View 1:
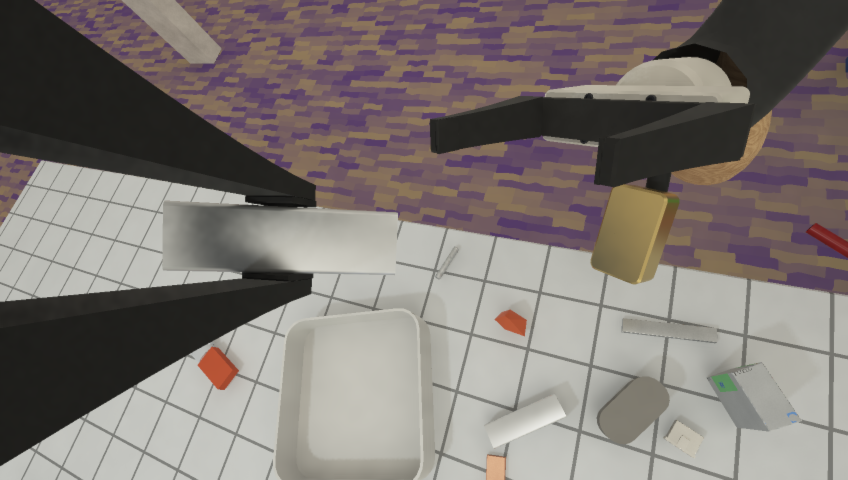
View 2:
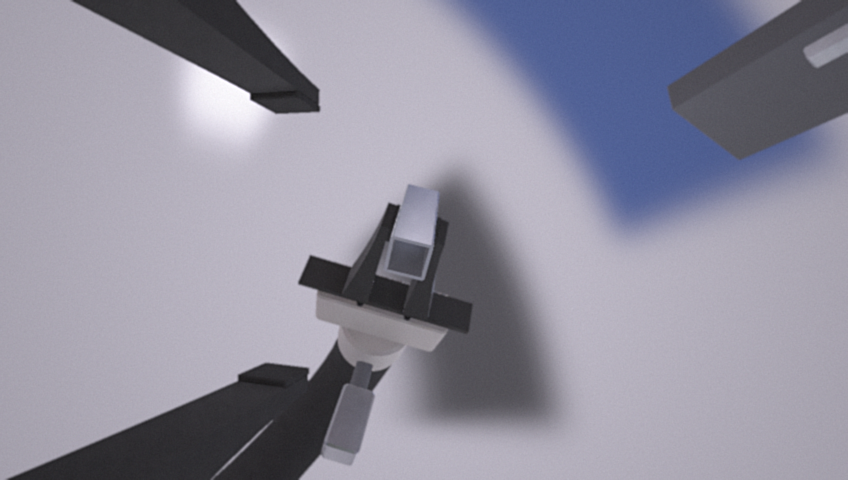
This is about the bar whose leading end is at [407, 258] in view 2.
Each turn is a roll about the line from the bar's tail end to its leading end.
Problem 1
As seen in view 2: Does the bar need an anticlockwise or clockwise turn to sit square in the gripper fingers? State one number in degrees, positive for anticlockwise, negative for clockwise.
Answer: -4
